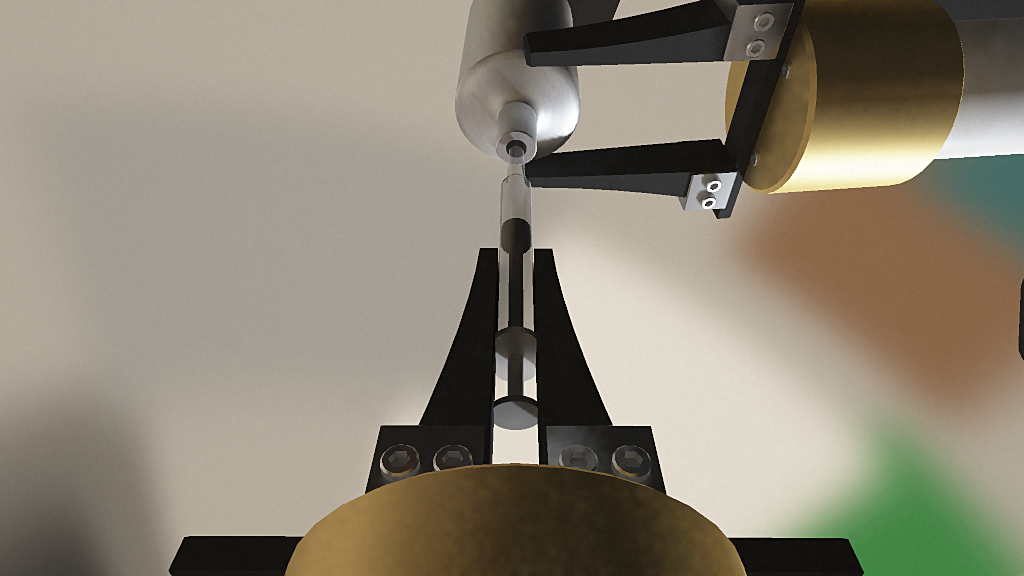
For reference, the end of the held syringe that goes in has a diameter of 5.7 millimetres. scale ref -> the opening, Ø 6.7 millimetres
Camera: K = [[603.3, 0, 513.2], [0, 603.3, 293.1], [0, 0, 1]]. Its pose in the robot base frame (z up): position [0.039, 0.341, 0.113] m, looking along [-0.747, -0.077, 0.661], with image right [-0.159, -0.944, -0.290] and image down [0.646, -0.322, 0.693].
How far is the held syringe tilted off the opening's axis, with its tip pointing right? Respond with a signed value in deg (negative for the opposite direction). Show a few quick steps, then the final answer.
Tip at (516, 151)
50 mm back along its center line: (516, 258)
If it were straight, that would be at (512, 263)
The difference has a component of 3.2 px right
At about 3.83 px/mm, that's 3.2 / 3.83 = 0.8 mm
Its back end leans asin(0.8 / 50) = 1° that way, so its tip points left
Answer: -1
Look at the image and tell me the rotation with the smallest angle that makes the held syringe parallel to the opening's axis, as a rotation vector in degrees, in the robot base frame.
[0, -2, 0]
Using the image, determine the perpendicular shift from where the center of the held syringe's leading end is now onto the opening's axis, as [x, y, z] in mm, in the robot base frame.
[0.0, 0.0, 0.0]
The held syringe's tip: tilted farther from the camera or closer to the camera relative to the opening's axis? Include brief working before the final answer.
Tip at (516, 151)
50 mm back along its center line: (516, 258)
If it were straight, that would be at (512, 263)
The difference has a component of 4.9 px closer to the camera
At about 2.71 px/mm, that's 4.9 / 2.71 = 1.8 mm
Its back end leans asin(1.8 / 50) = 2° that way, so its tip points farther from the camera
Answer: farther
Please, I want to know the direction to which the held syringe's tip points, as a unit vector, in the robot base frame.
[-0.98, 0.17, -0.04]
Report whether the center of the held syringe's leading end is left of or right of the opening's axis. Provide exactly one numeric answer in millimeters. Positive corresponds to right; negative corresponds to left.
0.0
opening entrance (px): (516, 148)
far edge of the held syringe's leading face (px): (515, 158)
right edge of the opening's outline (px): (526, 149)
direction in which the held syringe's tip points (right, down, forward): [0.00, -0.72, 0.69]
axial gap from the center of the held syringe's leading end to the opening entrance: 1.7 mm
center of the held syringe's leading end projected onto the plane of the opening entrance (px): (516, 148)
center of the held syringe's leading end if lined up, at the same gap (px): (516, 151)
